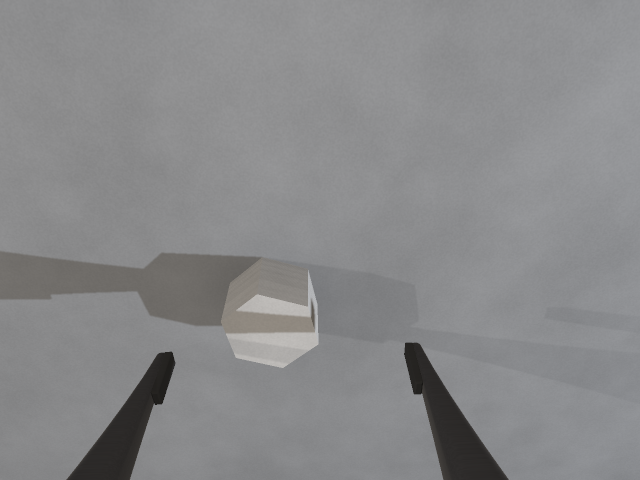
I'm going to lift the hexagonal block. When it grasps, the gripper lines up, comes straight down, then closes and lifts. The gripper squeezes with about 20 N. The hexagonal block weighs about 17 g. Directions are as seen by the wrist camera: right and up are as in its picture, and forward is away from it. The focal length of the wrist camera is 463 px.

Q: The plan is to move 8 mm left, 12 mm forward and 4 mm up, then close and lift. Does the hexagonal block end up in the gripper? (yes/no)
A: yes

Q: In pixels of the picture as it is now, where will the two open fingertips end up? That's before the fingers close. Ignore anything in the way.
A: (162, 336) and (376, 328)

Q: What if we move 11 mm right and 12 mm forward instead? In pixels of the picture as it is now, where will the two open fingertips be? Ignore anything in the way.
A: (214, 348) and (427, 340)

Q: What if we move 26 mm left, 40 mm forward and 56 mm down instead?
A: (142, 466) and (325, 458)

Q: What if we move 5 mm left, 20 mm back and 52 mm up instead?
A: (133, 196) and (398, 186)

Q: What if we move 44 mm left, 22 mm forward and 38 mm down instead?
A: (77, 442) and (278, 434)

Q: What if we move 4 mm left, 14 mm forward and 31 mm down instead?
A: (176, 432) and (387, 424)

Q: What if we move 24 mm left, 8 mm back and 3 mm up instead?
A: (89, 352) and (332, 343)

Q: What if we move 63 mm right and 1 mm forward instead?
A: (361, 356) and (589, 347)
